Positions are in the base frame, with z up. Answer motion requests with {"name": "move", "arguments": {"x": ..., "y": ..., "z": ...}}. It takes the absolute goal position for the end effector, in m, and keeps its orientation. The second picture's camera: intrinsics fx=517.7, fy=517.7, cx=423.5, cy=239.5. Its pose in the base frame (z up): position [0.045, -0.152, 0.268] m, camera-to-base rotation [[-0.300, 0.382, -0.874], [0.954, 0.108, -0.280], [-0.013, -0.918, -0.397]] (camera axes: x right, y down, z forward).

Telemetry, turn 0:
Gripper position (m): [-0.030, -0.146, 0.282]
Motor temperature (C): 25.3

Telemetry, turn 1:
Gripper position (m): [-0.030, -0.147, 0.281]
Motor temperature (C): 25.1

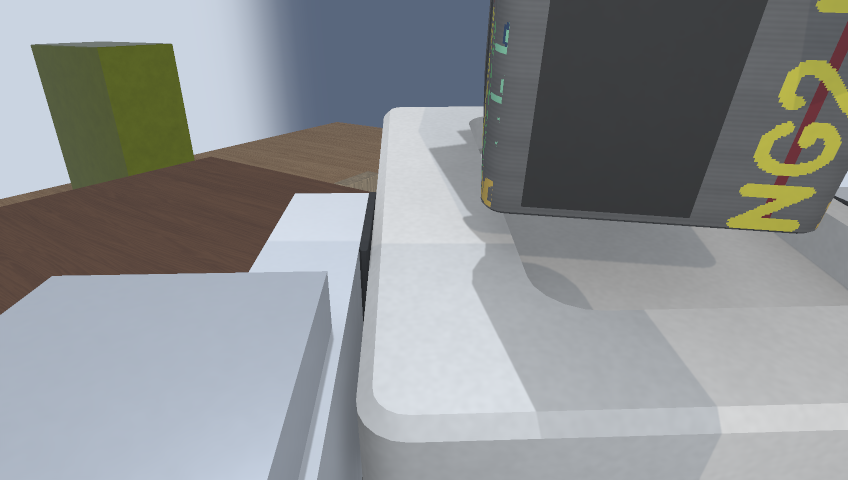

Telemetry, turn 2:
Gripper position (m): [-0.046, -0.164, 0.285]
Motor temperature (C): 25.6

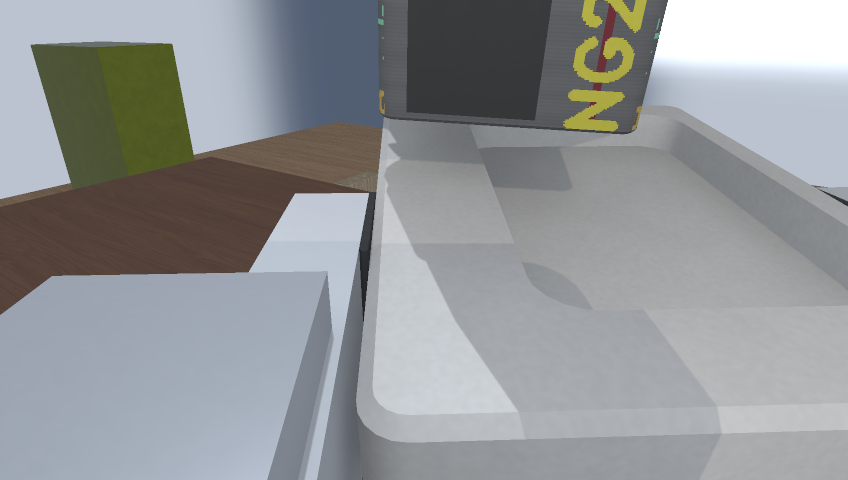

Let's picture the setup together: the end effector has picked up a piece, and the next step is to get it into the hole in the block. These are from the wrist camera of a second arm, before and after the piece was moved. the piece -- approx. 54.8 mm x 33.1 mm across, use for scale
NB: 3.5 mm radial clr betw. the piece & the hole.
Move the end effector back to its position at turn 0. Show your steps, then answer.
Now at [-0.046, -0.164, 0.285]
Move by [0.016, 0.018, -0.003]
x: -0.046 + 0.016 = -0.030
y: -0.164 + 0.018 = -0.146
z: 0.285 - 0.003 = 0.282
Answer: {"name": "move", "arguments": {"x": -0.030, "y": -0.146, "z": 0.282}}
